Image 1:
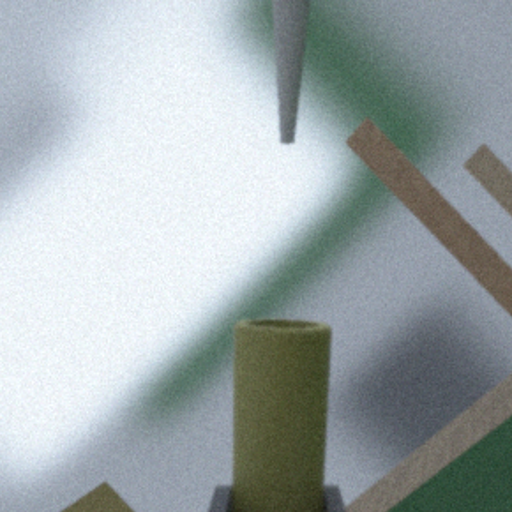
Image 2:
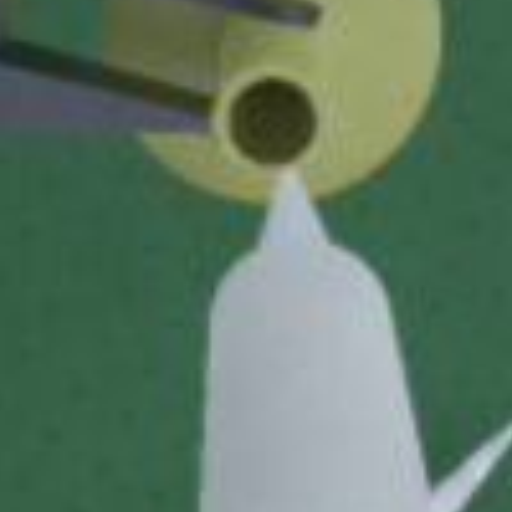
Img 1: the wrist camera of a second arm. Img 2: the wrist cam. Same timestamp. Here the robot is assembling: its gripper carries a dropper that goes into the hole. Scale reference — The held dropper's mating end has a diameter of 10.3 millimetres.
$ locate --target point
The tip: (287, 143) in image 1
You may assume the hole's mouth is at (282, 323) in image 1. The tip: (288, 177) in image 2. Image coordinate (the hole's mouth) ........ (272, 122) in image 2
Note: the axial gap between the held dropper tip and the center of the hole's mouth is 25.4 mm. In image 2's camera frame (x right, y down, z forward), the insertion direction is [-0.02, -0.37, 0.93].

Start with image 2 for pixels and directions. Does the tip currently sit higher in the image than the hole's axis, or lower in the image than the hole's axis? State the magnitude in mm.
0 mm
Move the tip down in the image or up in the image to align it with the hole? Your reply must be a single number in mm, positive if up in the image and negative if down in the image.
0
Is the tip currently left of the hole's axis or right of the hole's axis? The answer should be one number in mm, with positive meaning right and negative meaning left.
2
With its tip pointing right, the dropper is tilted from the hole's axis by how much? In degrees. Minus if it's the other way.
-1
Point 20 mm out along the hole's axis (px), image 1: (287, 181)
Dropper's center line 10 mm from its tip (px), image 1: (289, 65)
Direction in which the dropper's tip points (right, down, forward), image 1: [-0.02, 0.97, 0.25]
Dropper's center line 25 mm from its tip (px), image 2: (293, 244)
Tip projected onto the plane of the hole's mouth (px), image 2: (286, 124)
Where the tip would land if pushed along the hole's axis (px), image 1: (281, 322)
